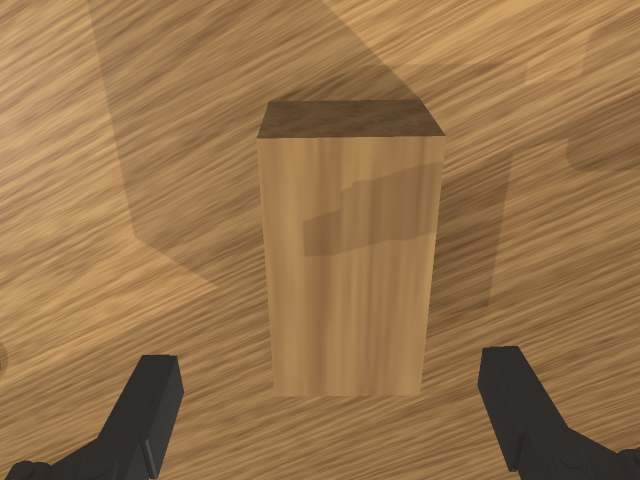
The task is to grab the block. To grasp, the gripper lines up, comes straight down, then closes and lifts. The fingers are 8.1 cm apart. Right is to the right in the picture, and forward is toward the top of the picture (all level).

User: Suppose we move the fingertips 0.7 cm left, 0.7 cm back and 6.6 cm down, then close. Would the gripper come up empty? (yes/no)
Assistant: yes

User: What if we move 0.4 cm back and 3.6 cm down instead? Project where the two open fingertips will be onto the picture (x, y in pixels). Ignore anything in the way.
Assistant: (207, 308) and (448, 302)

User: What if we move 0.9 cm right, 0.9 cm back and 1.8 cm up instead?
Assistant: (204, 450) and (527, 443)

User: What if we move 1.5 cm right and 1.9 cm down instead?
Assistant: (245, 329) and (513, 323)

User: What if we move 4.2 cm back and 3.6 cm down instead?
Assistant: (217, 393) and (436, 387)

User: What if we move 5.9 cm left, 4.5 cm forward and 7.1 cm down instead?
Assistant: (43, 135) and (274, 128)

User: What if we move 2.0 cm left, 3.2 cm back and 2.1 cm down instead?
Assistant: (147, 401) and (388, 395)
